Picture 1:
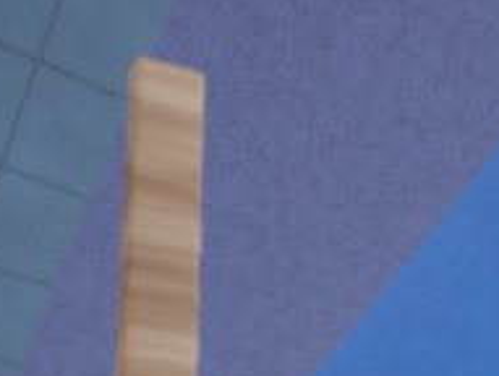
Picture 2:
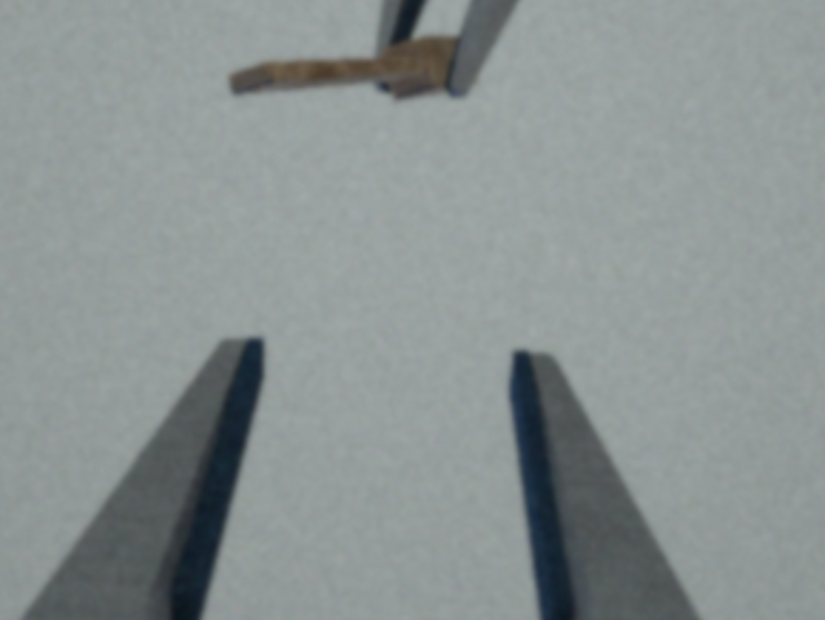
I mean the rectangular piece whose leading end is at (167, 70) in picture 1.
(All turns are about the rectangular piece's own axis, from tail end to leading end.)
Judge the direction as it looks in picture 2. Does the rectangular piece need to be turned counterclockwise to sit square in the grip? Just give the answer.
no
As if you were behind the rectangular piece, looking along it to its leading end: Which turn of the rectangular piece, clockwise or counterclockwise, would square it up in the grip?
counterclockwise
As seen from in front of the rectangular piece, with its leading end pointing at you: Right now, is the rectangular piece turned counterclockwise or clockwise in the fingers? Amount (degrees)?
counterclockwise, 19°
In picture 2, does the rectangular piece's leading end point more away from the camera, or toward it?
toward
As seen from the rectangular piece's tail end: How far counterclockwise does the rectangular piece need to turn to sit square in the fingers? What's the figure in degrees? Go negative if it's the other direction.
19
